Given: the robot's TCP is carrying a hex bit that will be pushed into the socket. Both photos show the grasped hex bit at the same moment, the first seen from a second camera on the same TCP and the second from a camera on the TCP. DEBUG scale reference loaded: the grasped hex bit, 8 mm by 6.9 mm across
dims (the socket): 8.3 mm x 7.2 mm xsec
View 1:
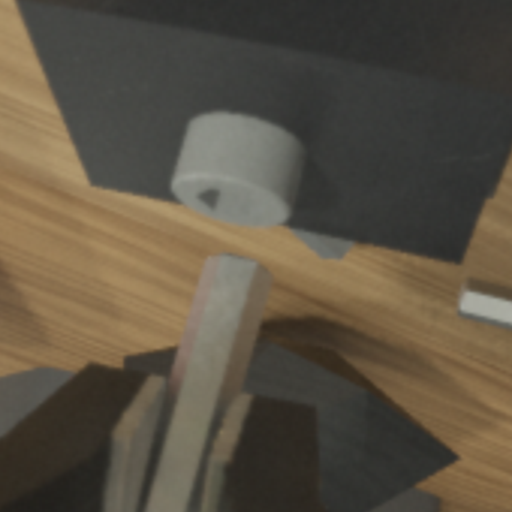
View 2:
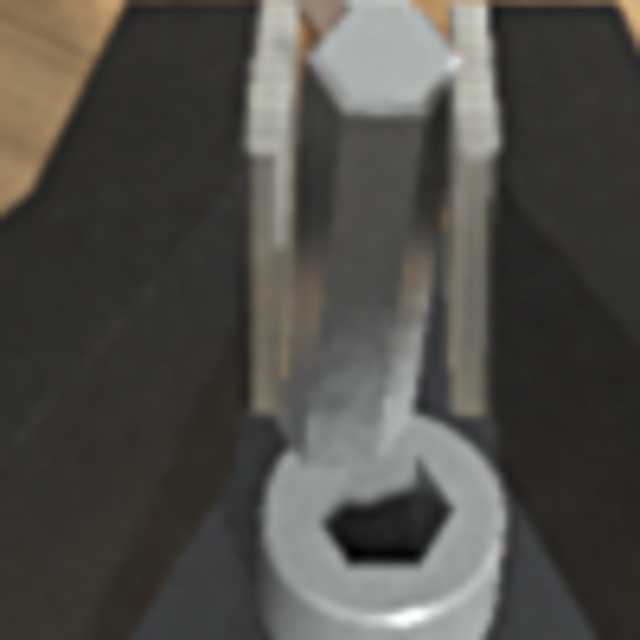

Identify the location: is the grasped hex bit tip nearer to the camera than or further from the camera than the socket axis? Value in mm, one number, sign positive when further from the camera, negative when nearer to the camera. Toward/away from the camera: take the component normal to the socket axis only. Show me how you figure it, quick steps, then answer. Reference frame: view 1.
View 1: tip at (240, 264), socket at (230, 203)
View 2: tip at (339, 418), socket at (383, 509)
Let g be the gap along the axis, d the offset away from view 1's camera, and s the offset to the right in view 1
s ≈ 2.9 mm
In view 1 it looks 6.4 mm out along the axis: 0.94 g + 0.35 d = 6.4
In view 2 it looks 4.7 mm out along the axis: 0.53 g + 0.84 d + 0.04 s = 4.7
Solving: g = 6.2 mm, d = 1.5 mm
Final answer: 1.5
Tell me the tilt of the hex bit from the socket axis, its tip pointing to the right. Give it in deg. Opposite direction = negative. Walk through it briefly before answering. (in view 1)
Tip at (240, 264)
20 mm back along its center line: (191, 431)
If it were straight, that would be at (198, 432)
The difference has a component of 6.5 px to the left
At about 9.08 px/mm, that's 6.5 / 9.08 = 0.7 mm
Its tail end leans asin(0.7 / 20) = 2° that way, so its tip points to the right
Final answer: 2
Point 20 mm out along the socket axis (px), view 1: (186, 369)
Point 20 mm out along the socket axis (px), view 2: (400, 300)
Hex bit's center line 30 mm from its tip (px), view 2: (383, 73)
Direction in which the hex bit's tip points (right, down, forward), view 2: [-0.10, 0.75, 0.65]
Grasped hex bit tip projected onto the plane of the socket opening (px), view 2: (335, 480)
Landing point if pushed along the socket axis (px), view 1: (253, 214)
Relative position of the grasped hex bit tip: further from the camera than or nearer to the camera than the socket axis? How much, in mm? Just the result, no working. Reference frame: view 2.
Further, 1.7 mm
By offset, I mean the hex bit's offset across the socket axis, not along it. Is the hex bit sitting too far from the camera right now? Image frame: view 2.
Yes
